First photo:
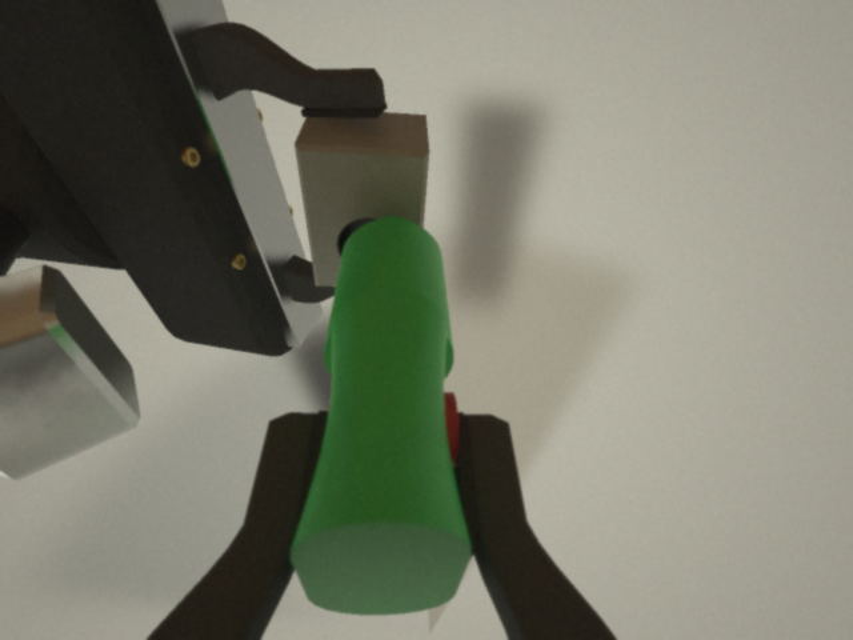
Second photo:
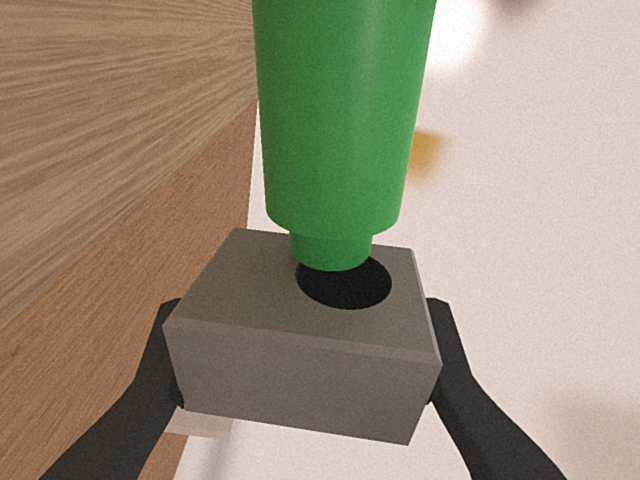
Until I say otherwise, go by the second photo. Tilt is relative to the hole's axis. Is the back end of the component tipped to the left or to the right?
left

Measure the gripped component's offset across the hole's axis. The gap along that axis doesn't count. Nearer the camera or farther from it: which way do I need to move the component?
Nearer the camera.

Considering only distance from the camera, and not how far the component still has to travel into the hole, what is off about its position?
It is too far from the camera

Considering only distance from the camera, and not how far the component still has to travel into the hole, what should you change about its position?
Move it closer to the camera

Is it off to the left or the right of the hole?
left
